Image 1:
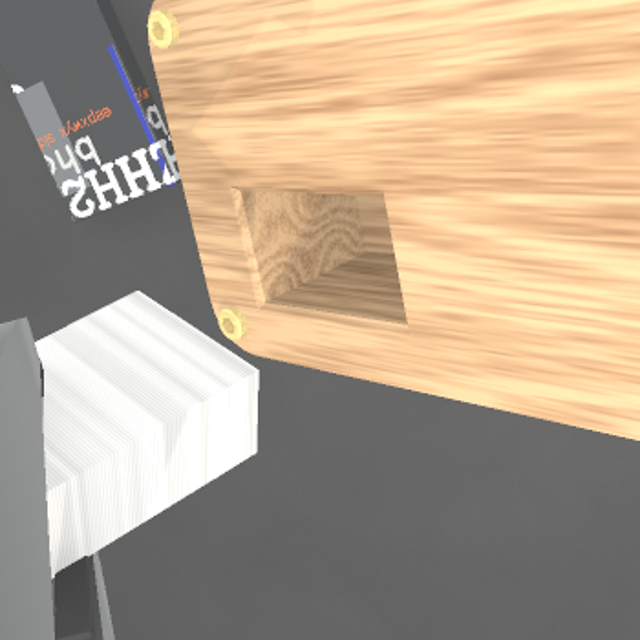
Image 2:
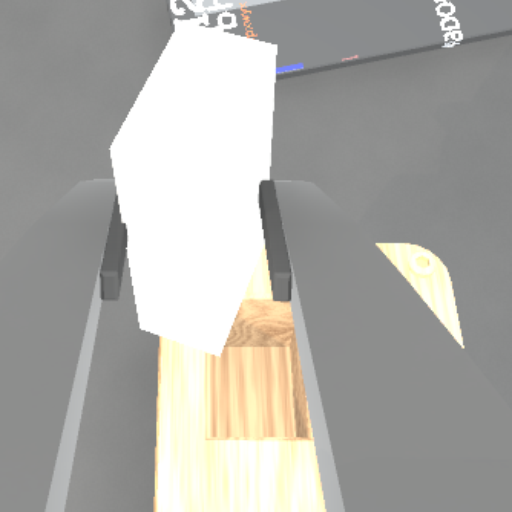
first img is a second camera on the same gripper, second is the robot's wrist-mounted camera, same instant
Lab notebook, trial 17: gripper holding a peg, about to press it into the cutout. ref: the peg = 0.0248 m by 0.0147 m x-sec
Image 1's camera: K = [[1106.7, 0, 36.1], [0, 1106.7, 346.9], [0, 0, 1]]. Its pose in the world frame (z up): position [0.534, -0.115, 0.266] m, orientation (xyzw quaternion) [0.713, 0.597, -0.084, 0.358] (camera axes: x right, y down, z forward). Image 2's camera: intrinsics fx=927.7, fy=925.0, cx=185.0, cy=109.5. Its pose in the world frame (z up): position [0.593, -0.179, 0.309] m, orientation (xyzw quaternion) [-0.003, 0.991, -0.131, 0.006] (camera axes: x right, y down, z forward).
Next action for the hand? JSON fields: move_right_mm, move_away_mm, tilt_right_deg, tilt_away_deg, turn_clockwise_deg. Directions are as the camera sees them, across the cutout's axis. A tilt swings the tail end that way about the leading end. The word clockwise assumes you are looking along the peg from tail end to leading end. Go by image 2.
{"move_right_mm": 10.6, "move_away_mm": -5.4, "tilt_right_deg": 2, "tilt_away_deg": 0, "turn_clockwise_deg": -21}

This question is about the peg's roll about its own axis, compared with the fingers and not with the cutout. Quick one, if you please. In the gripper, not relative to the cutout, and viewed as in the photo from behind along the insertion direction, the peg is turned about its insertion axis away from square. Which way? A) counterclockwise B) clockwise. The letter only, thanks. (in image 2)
B
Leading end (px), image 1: (195, 369)
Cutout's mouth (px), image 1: (314, 256)
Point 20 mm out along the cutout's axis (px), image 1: (206, 308)
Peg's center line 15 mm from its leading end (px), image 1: (112, 415)
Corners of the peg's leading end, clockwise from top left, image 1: (137, 290), (258, 370), (256, 452), (142, 368)
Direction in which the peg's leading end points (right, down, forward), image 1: [0.82, -0.41, 0.40]
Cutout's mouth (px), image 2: (256, 362)
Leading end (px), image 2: (205, 282)
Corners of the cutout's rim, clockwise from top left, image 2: (209, 295), (299, 296), (309, 435), (210, 434)
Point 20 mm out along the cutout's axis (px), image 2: (262, 313)
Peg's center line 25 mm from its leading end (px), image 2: (201, 205)
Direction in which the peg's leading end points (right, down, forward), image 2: [0.04, 0.63, 0.77]
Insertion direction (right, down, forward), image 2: [0.01, 0.63, 0.77]
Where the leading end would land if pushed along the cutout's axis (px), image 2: (204, 331)
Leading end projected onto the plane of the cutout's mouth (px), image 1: (297, 316)

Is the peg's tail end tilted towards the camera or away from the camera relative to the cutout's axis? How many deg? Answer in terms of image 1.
1° away

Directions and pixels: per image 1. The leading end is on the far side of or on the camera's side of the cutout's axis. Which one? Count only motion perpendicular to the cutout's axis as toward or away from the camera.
Far side
